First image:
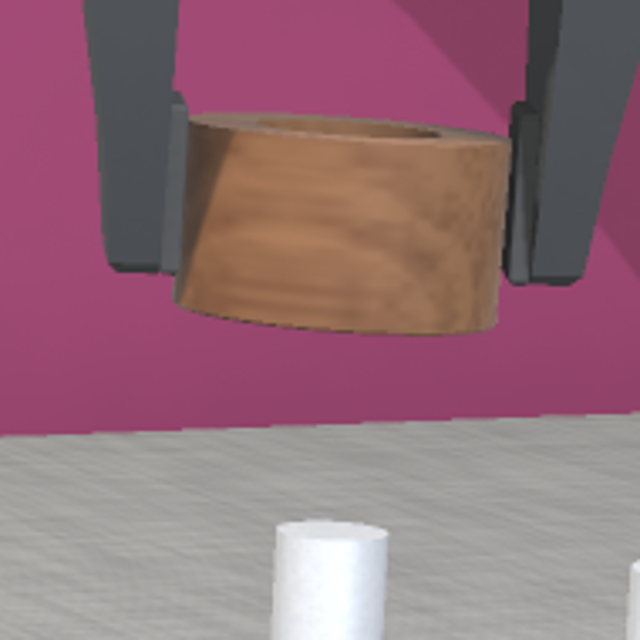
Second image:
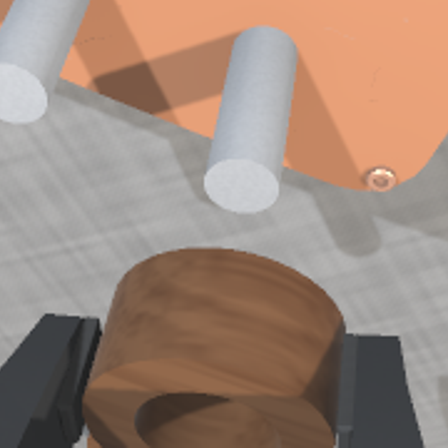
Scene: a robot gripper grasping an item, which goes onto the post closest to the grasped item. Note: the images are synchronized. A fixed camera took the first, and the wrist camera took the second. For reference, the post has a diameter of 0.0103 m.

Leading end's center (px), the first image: [333, 314]
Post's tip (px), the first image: [332, 530]
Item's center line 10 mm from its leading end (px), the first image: [342, 207]
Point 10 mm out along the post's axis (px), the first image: [338, 424]
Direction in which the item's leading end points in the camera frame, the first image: [-0.06, 0.98, 0.17]
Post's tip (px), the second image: [241, 186]
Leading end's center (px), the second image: [228, 324]
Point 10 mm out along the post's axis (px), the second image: [232, 238]
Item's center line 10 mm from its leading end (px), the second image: [216, 385]
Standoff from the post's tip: 19 mm
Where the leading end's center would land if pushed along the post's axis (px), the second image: [246, 219]
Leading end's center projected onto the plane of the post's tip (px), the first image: [322, 518]
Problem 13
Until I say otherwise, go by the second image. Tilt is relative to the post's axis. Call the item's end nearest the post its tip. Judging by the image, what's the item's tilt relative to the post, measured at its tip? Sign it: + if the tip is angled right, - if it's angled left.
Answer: 2°
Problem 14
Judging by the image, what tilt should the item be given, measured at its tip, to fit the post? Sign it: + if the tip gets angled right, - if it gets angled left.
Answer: -2°
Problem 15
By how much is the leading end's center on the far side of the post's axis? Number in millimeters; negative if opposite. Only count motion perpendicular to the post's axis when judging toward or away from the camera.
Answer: 6
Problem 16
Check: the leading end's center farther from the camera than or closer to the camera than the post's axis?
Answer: Farther
